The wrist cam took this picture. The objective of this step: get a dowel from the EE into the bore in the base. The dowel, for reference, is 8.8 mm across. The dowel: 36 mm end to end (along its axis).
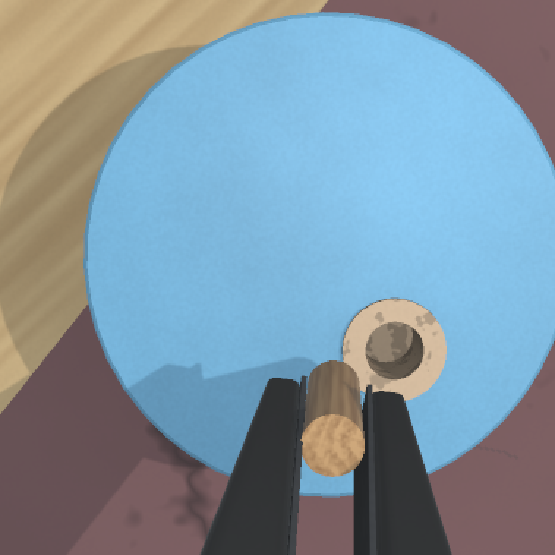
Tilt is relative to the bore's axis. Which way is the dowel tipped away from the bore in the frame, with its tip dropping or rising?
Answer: rising

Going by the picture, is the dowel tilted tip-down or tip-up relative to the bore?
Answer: tip-up

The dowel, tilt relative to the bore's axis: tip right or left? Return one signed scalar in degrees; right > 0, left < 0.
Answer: +2.7

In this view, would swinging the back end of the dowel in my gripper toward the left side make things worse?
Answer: Yes

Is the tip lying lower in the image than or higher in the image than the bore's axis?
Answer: lower

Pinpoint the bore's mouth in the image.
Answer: [394, 350]

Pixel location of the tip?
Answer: [333, 385]

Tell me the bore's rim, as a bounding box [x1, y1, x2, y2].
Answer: [365, 321, 423, 379]

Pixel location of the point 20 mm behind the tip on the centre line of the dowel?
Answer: [333, 416]

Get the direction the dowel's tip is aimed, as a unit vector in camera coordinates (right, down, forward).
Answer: [-0.01, -0.12, 0.99]

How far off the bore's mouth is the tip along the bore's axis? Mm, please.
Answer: Hard to tell from nearly end-on: about 0 to 12 mm. A side view would settle it.

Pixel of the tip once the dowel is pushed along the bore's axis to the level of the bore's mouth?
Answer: [331, 375]

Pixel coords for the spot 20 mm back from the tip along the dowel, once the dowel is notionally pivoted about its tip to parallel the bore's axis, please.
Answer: [339, 412]

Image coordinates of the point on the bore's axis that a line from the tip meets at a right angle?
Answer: [399, 359]
